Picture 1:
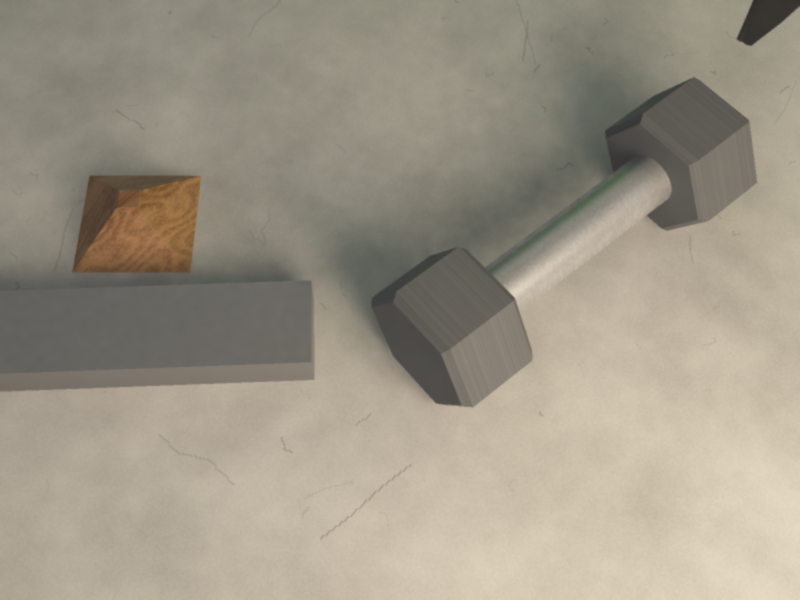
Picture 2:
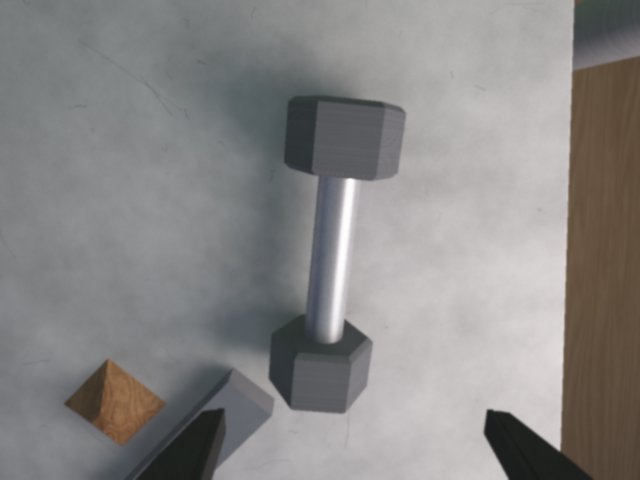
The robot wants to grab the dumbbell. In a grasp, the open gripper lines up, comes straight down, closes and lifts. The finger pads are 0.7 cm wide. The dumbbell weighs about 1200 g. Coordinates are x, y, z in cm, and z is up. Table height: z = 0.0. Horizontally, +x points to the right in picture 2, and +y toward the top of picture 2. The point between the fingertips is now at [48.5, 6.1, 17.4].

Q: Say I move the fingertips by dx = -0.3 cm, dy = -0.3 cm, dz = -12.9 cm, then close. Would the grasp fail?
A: Yes
